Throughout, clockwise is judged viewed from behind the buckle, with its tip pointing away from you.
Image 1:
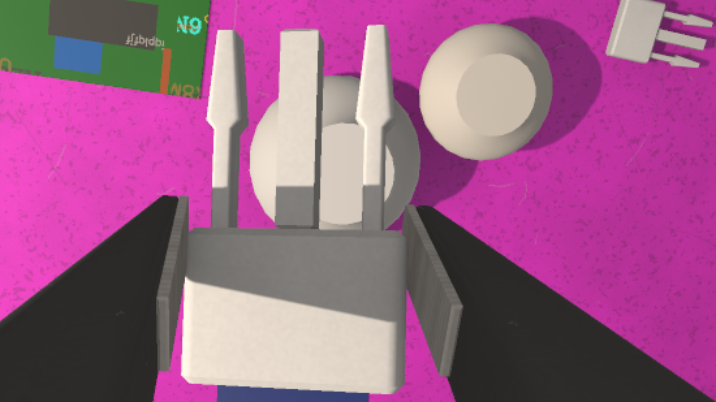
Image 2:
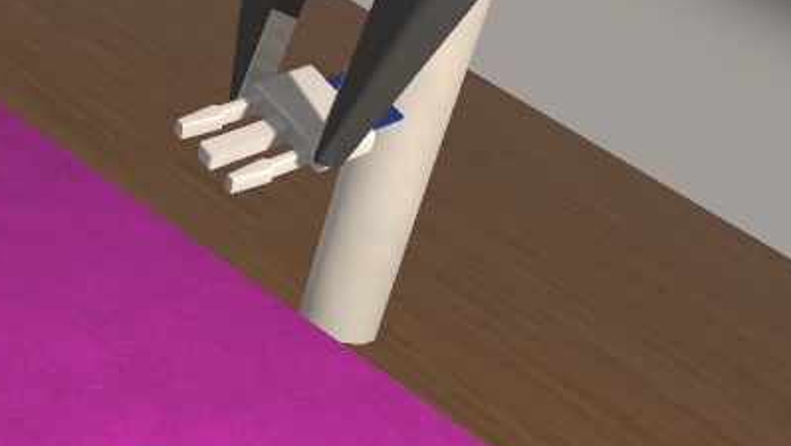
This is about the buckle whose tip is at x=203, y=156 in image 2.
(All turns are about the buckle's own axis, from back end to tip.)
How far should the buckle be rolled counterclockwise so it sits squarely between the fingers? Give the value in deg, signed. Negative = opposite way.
-15.4
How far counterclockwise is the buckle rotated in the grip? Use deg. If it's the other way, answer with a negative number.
+15.4
